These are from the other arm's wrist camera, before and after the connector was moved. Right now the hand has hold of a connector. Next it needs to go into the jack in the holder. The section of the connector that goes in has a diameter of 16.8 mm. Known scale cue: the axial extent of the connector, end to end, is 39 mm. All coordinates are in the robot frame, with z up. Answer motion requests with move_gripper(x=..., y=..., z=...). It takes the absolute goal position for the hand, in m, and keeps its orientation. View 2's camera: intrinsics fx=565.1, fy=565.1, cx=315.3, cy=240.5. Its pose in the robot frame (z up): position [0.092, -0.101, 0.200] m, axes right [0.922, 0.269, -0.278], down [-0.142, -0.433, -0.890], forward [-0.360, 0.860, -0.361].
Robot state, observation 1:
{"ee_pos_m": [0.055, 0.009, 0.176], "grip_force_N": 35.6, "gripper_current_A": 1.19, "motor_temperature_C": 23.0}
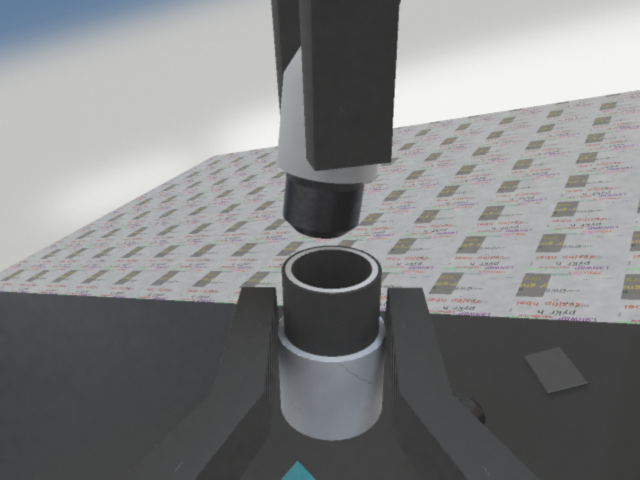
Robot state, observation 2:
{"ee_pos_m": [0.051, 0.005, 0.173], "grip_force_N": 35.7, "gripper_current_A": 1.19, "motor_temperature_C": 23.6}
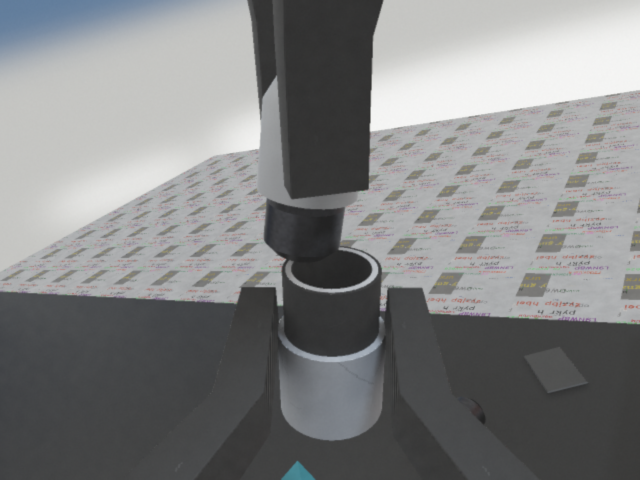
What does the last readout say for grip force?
35.7 N

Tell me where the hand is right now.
[0.051, 0.005, 0.173]
